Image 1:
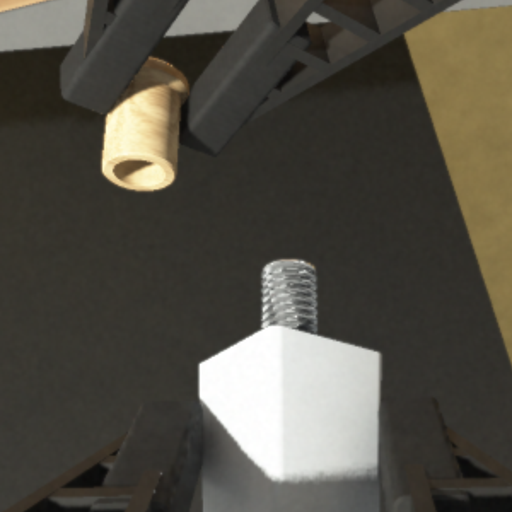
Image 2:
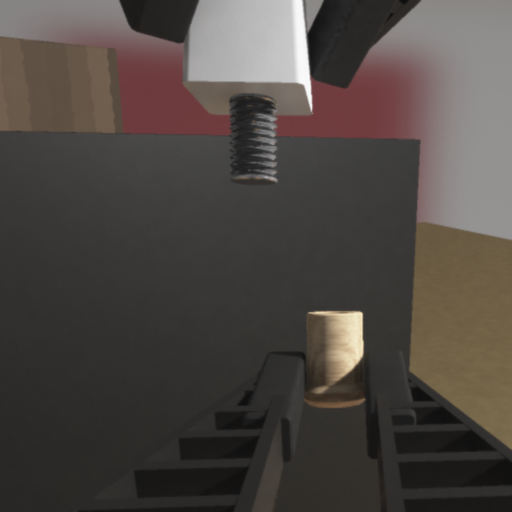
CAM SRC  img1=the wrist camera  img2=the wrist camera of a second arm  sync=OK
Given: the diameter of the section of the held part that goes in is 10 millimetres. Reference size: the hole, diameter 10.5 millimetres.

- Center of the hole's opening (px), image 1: (139,173)
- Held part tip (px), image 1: (289,270)
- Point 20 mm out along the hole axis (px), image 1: (132,260)
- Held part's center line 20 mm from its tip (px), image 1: (290,375)
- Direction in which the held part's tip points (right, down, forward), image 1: [-0.04, -0.91, 0.42]
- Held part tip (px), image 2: (254,182)
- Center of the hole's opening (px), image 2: (334,312)
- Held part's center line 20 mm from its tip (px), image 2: (252,86)
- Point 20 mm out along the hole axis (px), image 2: (333,237)
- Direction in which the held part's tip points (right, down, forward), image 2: [0.01, 1.00, 0.03]
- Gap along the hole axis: 29.4 mm
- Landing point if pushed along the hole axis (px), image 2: (255,320)
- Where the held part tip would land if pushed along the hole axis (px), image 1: (290,132)
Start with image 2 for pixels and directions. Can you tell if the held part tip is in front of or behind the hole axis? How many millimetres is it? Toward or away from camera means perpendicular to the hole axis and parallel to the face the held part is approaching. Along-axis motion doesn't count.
29.2 mm in front
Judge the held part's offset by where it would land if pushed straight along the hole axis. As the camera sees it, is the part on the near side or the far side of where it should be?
the near side
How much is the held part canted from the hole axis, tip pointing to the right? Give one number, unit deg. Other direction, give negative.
0
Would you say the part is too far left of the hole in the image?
Yes
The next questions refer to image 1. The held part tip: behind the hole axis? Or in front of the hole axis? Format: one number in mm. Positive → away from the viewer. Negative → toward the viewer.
-18.6
